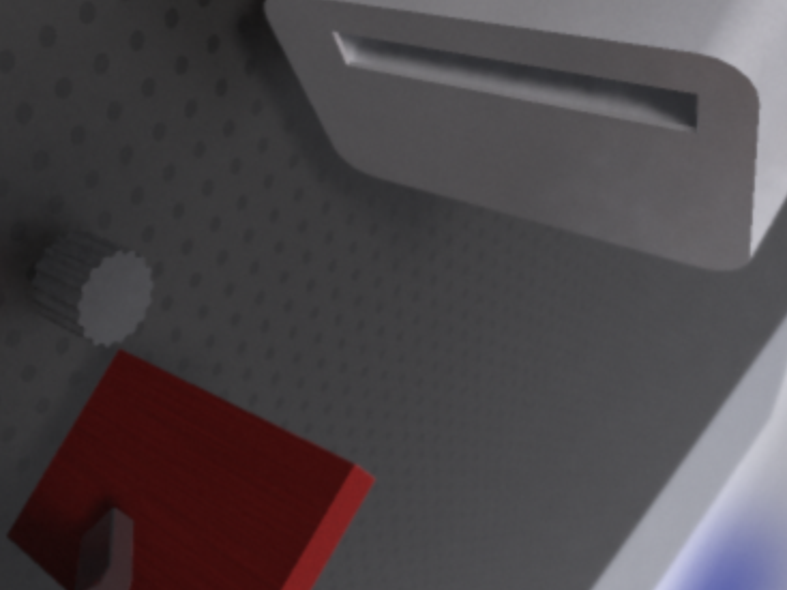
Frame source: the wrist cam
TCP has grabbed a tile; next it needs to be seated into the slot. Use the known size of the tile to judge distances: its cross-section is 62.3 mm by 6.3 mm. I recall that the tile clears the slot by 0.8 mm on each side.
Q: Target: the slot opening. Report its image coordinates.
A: x=496, y=77

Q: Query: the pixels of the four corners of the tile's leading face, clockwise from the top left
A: x=119, y=347, x=355, y=463, x=375, y=478, x=140, y=361

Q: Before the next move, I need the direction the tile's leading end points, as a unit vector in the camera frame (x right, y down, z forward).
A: [0.51, -0.86, 0.05]

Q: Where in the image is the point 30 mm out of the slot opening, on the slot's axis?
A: x=404, y=221

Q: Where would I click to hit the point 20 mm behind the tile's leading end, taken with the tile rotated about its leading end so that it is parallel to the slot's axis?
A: x=168, y=501

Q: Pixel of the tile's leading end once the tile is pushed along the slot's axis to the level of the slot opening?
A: x=435, y=86

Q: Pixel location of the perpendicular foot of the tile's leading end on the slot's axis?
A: x=277, y=421

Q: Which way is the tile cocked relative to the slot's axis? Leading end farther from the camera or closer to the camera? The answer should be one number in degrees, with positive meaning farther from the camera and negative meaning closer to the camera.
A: -4

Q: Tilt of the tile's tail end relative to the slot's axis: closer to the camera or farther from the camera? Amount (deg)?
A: 4° farther

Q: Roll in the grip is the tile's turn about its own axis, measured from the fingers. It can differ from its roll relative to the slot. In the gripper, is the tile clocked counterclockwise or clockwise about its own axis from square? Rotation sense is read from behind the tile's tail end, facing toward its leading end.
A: clockwise

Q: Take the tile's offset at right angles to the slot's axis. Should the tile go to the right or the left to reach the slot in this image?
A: The right

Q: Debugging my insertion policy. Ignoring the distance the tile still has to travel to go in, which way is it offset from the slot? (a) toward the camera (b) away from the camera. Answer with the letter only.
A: b

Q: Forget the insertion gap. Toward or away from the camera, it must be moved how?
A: Toward the camera

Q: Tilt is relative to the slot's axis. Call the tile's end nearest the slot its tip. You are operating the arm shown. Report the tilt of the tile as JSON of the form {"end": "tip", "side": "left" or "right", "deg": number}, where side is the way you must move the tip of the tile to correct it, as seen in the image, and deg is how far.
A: {"end": "tip", "side": "right", "deg": 2}

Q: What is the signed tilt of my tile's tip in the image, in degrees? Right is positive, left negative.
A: -2°

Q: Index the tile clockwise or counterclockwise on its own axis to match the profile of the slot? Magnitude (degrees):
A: 11° clockwise

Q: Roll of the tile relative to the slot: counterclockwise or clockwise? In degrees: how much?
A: 11° counterclockwise
